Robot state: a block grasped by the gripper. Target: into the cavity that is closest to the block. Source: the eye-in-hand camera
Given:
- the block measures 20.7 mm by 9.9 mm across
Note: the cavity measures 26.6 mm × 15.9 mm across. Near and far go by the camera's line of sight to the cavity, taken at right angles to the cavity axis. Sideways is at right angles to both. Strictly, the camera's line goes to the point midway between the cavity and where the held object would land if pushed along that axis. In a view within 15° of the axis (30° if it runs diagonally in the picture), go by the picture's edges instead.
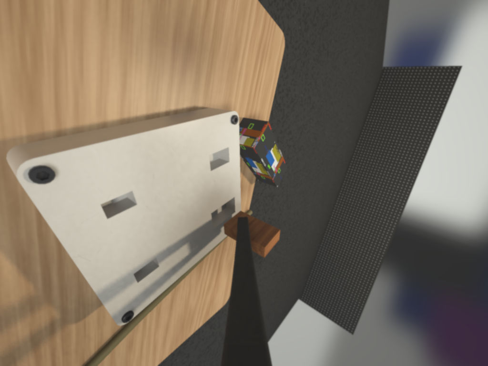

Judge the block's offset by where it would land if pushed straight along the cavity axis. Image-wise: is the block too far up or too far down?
Too far down
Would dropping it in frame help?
No
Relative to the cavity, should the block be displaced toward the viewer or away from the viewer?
Toward the viewer
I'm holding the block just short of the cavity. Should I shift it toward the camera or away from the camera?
I should shift it toward the camera.
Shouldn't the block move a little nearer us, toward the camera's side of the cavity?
Yes
